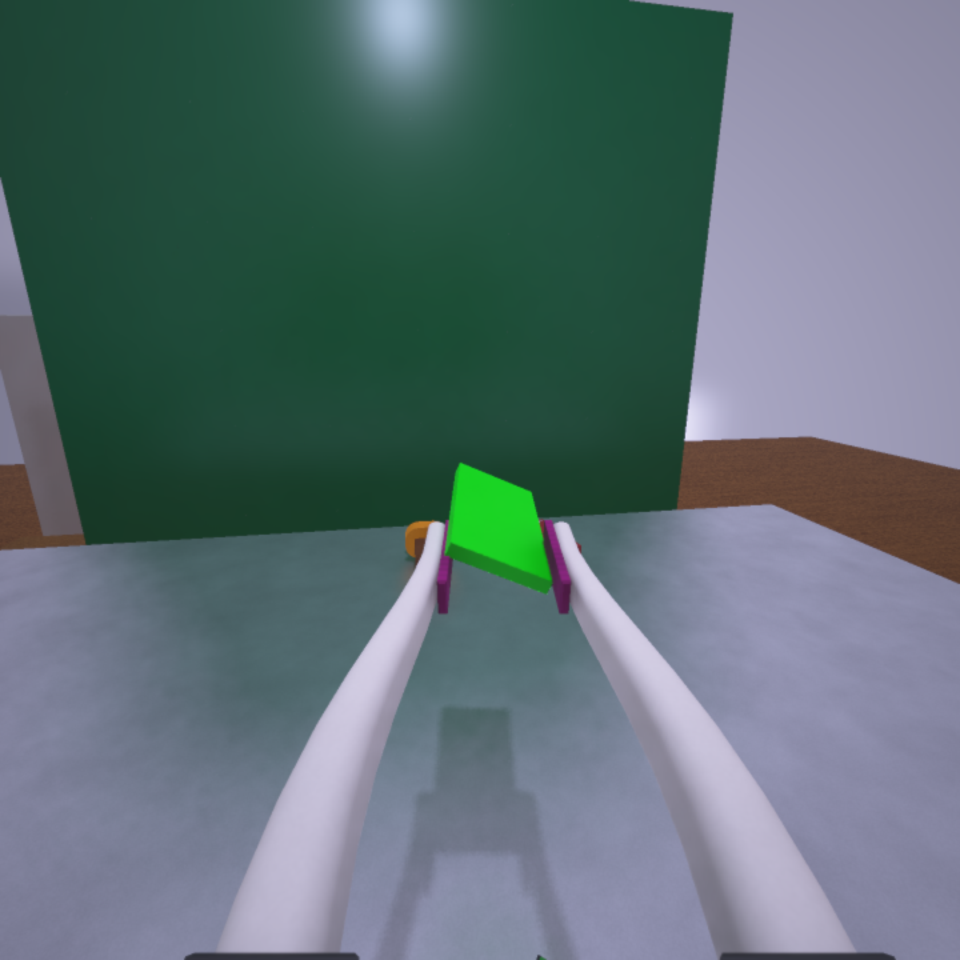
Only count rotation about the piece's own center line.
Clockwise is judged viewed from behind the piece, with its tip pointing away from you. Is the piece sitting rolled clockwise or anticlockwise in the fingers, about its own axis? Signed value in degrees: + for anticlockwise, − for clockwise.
-24
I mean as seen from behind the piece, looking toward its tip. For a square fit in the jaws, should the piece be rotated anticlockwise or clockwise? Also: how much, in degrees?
anticlockwise, 24°
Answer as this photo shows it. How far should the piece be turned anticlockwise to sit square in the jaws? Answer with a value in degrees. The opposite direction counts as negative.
24
